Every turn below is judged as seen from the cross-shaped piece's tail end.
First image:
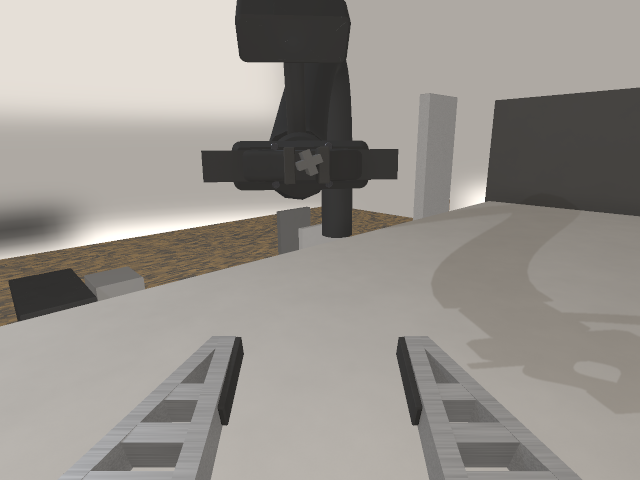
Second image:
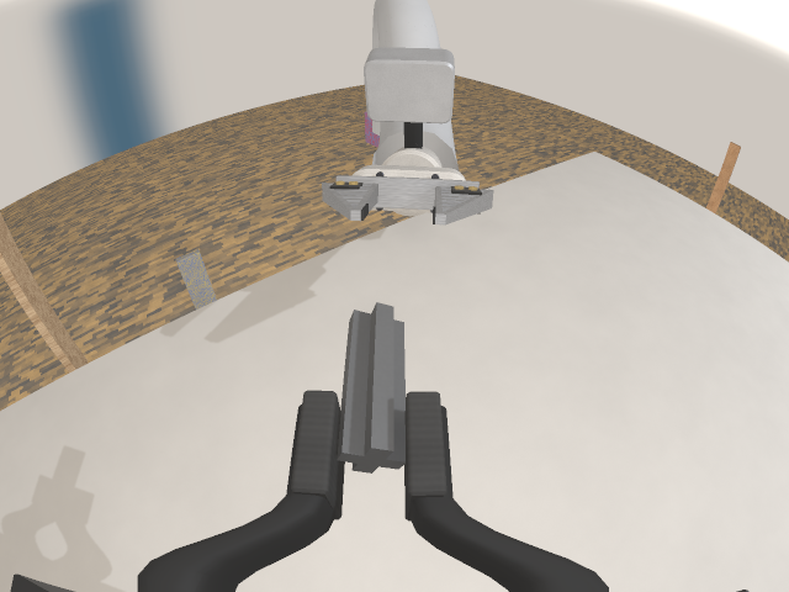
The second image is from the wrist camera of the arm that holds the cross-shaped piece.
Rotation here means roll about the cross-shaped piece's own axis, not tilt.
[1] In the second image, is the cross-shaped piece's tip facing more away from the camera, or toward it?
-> Away

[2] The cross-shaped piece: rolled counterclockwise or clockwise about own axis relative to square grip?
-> Clockwise
